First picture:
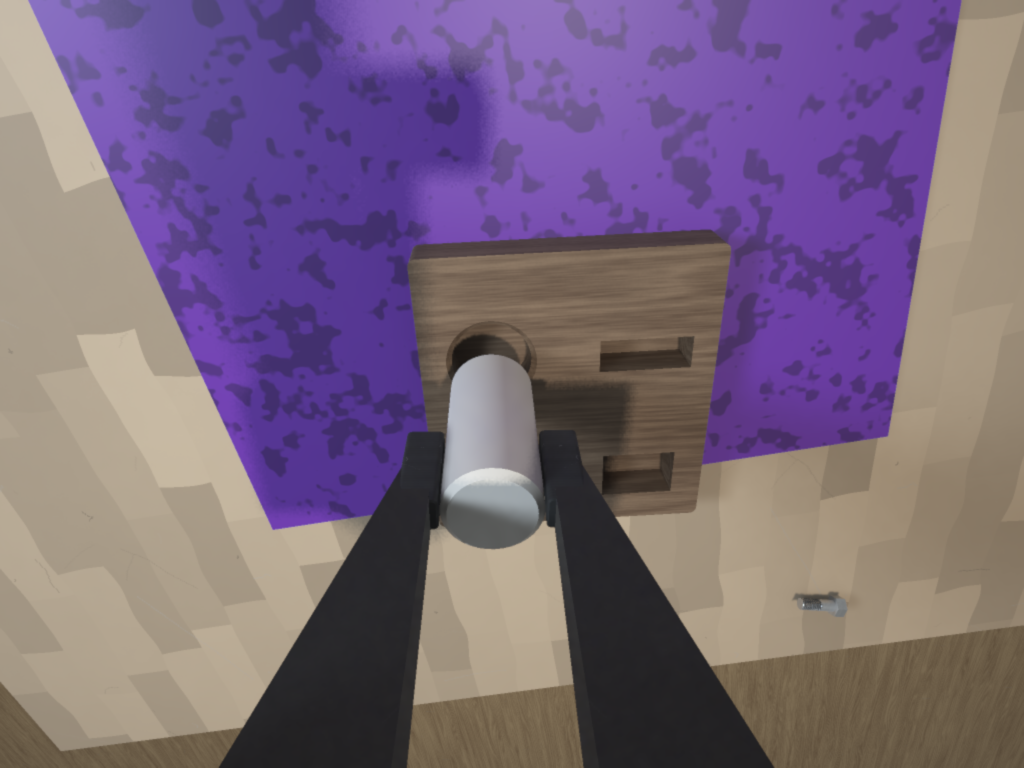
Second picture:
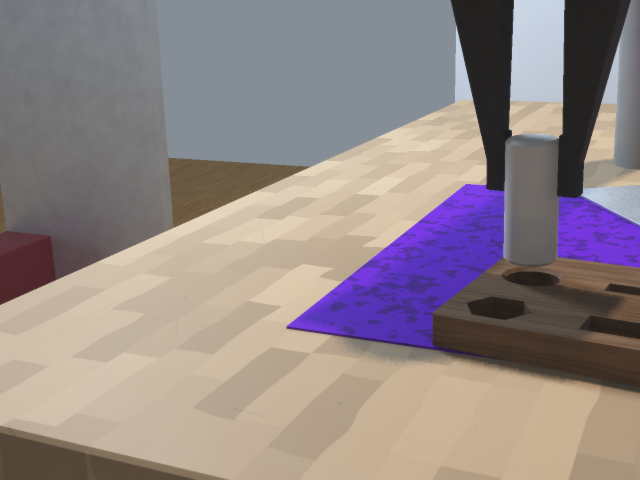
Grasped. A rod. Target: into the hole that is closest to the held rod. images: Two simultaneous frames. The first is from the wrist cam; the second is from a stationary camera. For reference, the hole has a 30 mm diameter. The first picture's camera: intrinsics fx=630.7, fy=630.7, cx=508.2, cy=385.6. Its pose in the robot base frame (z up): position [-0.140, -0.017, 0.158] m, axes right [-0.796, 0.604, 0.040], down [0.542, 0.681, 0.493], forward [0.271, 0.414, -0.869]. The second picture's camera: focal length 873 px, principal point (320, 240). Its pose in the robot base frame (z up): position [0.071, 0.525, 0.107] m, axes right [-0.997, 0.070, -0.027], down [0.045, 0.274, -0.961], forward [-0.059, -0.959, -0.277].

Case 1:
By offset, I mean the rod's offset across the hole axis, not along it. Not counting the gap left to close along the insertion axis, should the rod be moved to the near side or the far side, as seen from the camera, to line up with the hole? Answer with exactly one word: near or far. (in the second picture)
far
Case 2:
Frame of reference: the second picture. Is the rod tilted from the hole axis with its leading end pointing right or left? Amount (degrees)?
1° right
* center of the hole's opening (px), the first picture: (491, 362)
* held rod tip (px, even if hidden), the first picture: (491, 387)
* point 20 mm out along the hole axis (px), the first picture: (492, 389)
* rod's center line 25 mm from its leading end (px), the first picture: (491, 426)
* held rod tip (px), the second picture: (530, 260)
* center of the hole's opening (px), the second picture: (532, 276)
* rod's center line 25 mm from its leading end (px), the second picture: (531, 216)
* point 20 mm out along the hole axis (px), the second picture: (534, 241)
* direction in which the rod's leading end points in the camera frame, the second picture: [0.04, 0.96, 0.28]
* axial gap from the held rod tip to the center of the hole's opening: 10.7 mm
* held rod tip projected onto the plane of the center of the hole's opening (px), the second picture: (529, 278)
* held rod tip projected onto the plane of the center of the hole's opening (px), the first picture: (491, 373)
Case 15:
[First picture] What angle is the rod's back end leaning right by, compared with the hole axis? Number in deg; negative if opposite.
-1
